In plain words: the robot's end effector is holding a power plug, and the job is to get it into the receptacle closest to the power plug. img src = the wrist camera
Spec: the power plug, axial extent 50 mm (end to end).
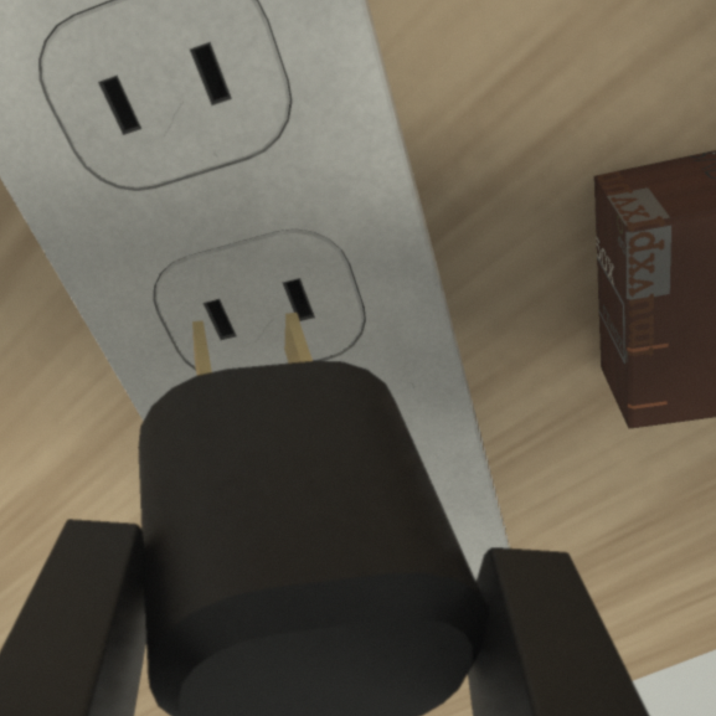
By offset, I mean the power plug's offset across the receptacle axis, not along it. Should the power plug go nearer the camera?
No

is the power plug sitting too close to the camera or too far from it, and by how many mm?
too close to the camera, 3.7 mm

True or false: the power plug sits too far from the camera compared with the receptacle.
False

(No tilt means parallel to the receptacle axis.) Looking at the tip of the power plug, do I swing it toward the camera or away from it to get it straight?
Toward

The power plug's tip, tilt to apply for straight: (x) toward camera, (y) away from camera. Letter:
x

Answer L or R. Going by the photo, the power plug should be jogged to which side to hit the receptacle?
R

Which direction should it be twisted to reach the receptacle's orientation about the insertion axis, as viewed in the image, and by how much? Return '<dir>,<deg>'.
counterclockwise,20

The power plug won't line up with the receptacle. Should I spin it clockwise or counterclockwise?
Spin it 20° counterclockwise.

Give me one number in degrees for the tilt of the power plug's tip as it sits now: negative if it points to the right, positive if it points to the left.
+12°

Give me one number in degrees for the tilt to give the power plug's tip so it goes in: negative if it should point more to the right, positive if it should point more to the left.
-12°
